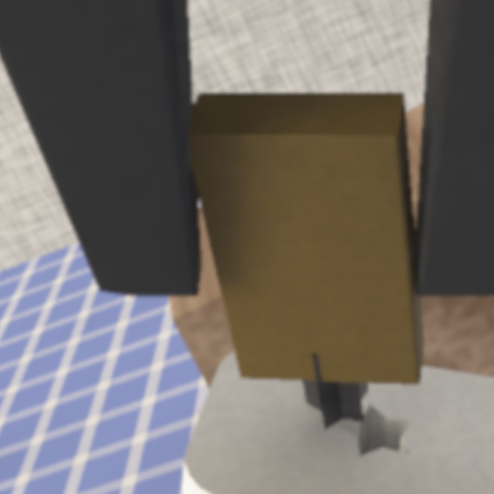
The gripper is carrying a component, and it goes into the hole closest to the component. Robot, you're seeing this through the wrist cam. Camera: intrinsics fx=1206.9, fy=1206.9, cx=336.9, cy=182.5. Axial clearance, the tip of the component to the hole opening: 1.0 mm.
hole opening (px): (378, 431)
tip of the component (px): (339, 405)
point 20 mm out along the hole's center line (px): (409, 202)
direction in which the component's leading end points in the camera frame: [0.10, 0.76, 0.64]
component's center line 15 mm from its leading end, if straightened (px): (359, 238)
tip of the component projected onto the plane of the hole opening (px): (338, 416)

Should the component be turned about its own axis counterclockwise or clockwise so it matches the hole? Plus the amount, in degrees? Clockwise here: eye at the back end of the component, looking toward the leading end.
1° clockwise

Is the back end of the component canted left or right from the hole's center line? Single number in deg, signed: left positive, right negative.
10

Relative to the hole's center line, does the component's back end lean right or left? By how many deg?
10° left

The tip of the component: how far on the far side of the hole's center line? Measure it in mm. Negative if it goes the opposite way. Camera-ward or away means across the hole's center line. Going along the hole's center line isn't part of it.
1

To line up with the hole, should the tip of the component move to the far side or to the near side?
near side

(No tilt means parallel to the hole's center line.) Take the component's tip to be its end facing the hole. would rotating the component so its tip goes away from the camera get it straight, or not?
no

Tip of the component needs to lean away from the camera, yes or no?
No

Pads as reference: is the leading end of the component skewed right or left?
right
